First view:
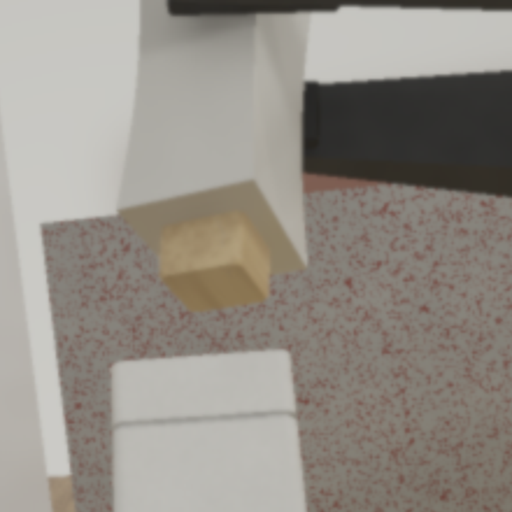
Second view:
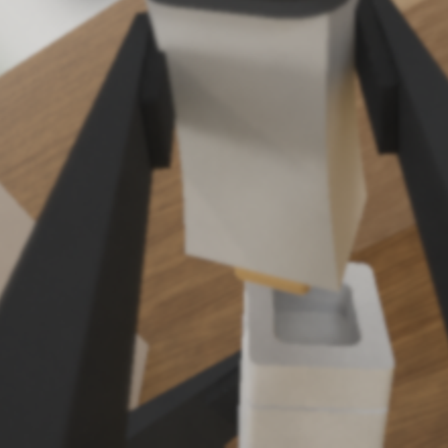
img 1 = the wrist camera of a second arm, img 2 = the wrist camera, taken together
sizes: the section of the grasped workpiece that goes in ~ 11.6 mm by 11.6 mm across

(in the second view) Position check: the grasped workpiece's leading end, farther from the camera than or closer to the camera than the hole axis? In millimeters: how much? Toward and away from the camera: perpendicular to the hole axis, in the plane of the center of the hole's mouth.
closer, 3.3 mm
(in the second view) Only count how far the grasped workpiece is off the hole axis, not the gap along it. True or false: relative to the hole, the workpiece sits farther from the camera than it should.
False
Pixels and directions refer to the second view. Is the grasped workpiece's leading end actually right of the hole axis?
no
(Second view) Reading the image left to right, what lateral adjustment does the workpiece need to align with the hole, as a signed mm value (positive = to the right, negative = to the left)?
+5.7 mm
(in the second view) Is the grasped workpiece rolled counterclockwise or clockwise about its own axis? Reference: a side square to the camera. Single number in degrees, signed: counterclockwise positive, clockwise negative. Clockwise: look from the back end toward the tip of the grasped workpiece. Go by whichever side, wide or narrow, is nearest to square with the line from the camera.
-21
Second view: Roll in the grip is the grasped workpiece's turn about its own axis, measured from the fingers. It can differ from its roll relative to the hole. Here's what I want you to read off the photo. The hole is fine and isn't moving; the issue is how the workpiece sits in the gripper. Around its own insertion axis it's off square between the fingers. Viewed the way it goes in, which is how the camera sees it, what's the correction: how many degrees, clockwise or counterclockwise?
21 degrees counterclockwise
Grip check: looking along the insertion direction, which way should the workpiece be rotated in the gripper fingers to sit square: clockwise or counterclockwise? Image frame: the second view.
Counterclockwise
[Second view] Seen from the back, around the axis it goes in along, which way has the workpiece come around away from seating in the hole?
Clockwise
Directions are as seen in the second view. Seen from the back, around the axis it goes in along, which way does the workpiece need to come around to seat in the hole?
Counterclockwise
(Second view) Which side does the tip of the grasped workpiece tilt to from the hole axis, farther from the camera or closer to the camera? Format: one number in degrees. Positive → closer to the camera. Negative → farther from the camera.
-7
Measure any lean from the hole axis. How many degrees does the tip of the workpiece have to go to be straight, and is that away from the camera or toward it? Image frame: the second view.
7°, toward the camera
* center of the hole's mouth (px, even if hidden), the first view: (201, 397)
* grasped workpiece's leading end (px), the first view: (214, 289)
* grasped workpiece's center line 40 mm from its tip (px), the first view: (225, 31)
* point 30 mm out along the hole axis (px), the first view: (190, 212)
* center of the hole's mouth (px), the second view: (314, 310)
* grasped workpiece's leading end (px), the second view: (281, 258)
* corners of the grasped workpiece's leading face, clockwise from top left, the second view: (258, 224), (325, 239), (306, 296), (235, 278)
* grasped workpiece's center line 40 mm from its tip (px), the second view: (262, 37)
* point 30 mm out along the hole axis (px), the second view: (328, 152)
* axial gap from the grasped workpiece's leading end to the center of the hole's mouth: 12.4 mm
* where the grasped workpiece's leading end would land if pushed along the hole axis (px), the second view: (277, 321)
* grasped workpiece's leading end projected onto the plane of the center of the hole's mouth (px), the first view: (220, 373)
